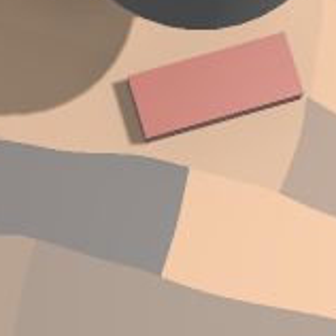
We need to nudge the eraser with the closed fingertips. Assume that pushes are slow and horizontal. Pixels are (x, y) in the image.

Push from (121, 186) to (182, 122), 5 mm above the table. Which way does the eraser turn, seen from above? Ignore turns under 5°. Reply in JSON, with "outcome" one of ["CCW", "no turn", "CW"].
{"outcome": "CW"}
